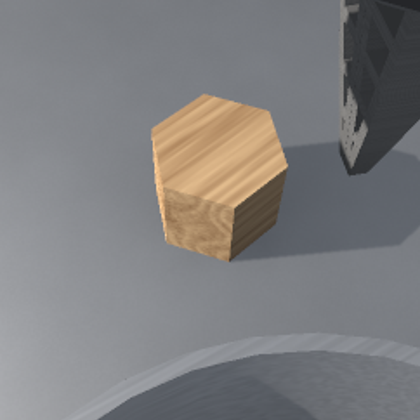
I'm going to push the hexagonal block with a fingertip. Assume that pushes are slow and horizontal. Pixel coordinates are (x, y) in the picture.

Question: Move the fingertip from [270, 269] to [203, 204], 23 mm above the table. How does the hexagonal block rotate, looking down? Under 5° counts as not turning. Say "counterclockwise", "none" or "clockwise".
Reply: clockwise
